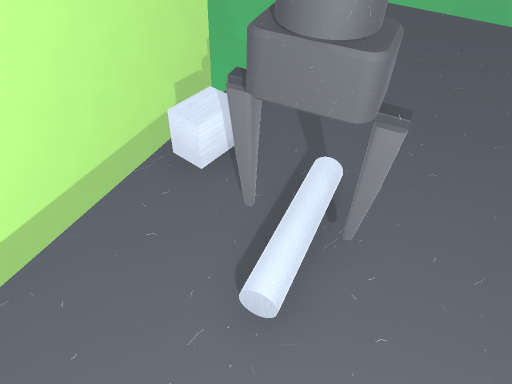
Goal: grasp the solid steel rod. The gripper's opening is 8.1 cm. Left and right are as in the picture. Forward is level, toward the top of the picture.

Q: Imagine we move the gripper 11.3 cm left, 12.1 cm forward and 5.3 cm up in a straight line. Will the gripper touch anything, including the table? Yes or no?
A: No
